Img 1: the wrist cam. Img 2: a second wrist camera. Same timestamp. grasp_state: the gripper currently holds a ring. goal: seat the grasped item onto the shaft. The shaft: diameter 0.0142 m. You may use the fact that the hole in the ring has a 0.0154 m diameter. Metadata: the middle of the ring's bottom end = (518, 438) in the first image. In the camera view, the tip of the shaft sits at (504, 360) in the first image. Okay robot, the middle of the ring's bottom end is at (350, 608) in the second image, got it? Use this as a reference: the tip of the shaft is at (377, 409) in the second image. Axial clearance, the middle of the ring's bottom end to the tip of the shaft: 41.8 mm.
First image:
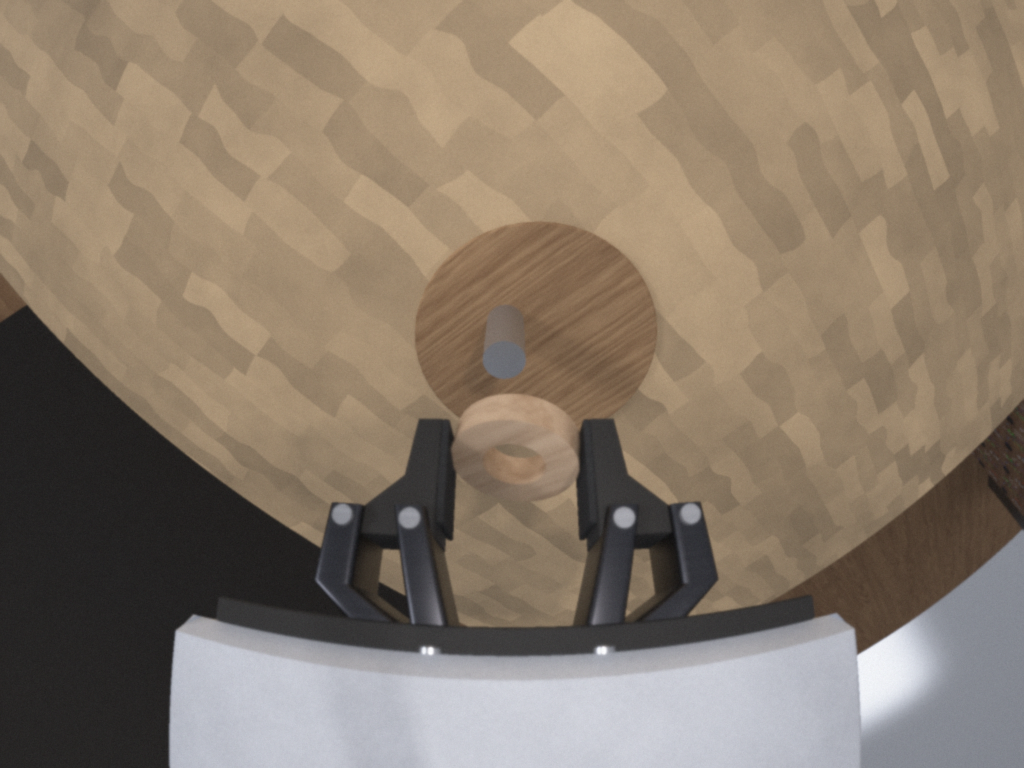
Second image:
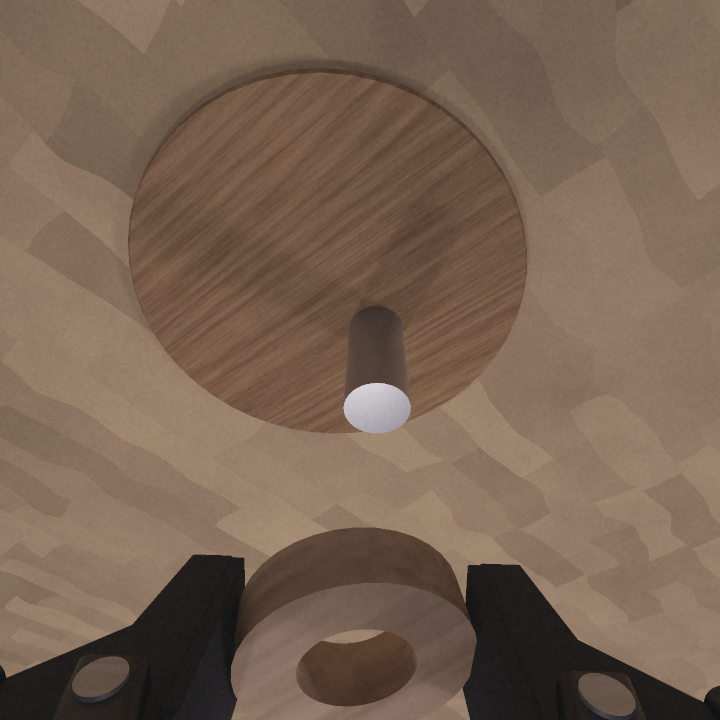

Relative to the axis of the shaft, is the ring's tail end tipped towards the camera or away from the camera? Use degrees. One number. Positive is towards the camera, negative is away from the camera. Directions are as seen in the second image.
10
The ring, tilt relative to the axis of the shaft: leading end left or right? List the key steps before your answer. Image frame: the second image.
Leading end at (350, 608)
10 mm back along its center line: (358, 680)
If it were straight, that would be at (347, 688)
The difference has a component of 10.6 px right
At about 8.01 px/mm, that's 10.6 / 8.01 = 1.3 mm
Its tail end leans asin(1.3 / 10) = 7° that way, so its leading end points left
Final answer: Left
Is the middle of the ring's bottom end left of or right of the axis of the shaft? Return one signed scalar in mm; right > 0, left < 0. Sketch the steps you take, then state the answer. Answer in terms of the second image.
Leading end at (350, 608), shaft at (377, 409)
Gap along the axis ≈ 41.8 mm
Pushed straight on, it lands at (357, 410)
Its miss has a component of 19.7 px left
Scale that way ≈ 4.71 px/mm
Offset = 19.7 / 4.71 = 4.2 mm
Final answer: -4.2
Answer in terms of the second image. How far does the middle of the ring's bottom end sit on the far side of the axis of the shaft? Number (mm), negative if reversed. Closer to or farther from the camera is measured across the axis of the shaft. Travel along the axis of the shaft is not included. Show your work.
The second image: leading end at (350, 608), shaft at (377, 409)
The first image: leading end at (518, 438), shaft at (504, 360)
Let g be the gap along the axis, d the offset away from the second image's camera, and s the offset to the right in the second image
s ≈ -4.2 mm
In the second image it looks 28.1 mm out along the axis: 0.67 g + 0.74 d + 0.02 s = 28.1
In the first image it looks 19.6 mm out along the axis: 0.48 g - 0.87 d + 0.05 s = 19.6
Solving: g = 41.8 mm, d = 0.3 mm
Final answer: 0.3
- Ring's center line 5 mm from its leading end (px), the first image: (515, 453)
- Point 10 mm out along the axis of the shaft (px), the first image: (503, 375)
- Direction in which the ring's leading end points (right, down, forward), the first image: [0.13, -0.66, 0.74]
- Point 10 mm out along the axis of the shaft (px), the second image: (377, 443)
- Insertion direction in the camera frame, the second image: [0.02, -0.58, 0.82]
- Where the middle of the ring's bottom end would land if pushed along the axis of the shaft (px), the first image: (516, 359)
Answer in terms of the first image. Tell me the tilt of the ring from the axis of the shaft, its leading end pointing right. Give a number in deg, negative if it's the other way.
7
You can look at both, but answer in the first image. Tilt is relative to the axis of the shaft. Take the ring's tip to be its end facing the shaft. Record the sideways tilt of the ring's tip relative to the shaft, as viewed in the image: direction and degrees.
Right, 7°
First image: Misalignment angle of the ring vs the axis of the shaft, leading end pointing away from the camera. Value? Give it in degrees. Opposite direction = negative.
-10
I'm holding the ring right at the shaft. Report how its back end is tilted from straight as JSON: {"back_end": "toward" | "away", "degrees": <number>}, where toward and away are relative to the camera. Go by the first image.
{"back_end": "away", "degrees": 10}
